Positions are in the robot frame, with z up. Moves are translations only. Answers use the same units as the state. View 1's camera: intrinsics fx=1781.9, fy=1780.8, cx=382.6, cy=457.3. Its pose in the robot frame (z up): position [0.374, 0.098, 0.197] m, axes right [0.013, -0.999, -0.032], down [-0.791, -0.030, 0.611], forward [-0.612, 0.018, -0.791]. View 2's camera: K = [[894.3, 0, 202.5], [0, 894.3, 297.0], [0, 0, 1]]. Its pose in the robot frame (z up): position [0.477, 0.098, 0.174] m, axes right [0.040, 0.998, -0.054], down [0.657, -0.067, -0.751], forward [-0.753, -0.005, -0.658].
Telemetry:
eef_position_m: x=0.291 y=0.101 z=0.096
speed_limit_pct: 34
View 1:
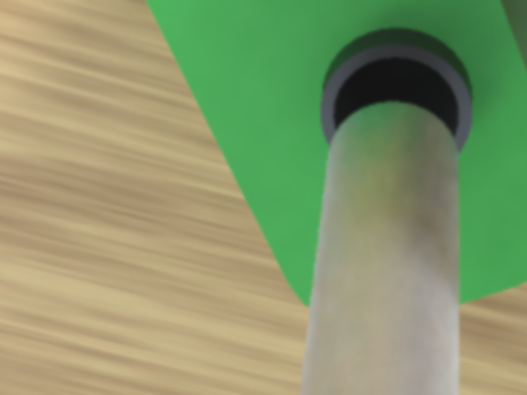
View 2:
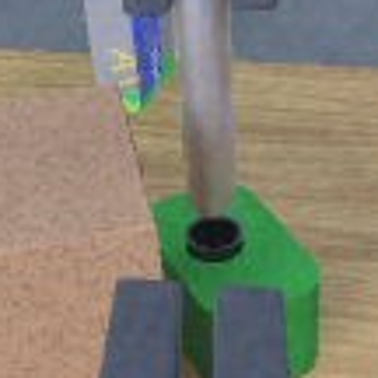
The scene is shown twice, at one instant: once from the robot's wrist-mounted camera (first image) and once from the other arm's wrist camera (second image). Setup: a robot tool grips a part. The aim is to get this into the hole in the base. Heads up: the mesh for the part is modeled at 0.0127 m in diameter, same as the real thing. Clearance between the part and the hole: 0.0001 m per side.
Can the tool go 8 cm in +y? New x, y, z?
x=0.291 y=0.181 z=0.096
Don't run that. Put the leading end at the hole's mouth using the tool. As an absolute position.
x=0.291 y=0.101 z=0.086
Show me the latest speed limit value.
34%
